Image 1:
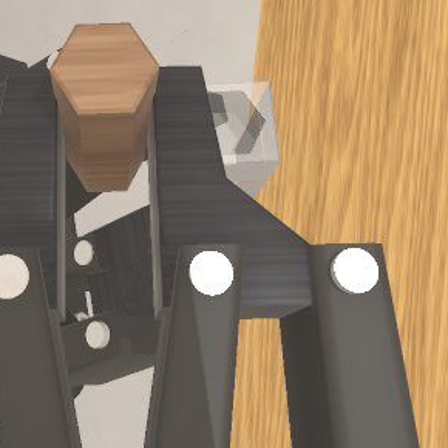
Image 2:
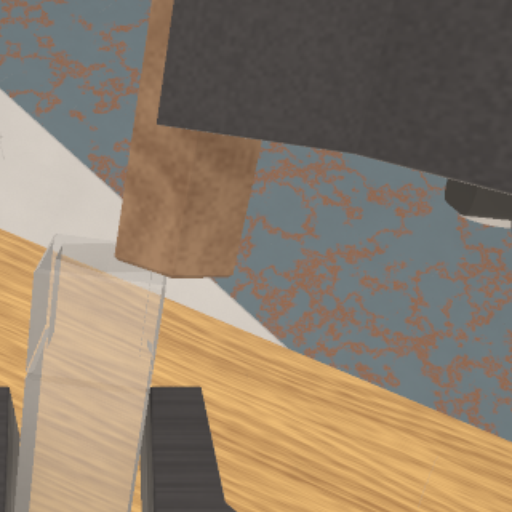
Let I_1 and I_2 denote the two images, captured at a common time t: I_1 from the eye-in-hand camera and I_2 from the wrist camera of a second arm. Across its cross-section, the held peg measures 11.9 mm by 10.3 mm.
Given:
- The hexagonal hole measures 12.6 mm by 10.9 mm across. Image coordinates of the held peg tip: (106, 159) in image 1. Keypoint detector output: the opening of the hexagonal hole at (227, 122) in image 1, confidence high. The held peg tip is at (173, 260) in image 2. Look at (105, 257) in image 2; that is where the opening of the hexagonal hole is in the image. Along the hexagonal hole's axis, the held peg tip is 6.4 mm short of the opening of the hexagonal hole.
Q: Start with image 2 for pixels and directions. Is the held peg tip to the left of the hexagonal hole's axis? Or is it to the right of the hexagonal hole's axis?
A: Right

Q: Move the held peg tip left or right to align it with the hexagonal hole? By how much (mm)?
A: Left, 6.8 mm

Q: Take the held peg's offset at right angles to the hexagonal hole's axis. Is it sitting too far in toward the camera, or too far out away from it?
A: Too far in toward the camera

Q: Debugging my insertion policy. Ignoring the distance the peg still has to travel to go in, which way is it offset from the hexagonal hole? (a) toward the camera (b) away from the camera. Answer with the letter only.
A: a
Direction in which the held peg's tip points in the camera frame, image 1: [0.02, 0.35, 0.94]
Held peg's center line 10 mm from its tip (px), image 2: (194, 144)
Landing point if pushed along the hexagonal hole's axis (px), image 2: (162, 327)
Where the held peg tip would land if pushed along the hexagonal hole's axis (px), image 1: (106, 170)

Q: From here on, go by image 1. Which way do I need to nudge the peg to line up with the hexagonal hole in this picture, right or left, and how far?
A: Right, 17.4 mm

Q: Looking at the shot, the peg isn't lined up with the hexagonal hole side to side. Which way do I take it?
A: Right
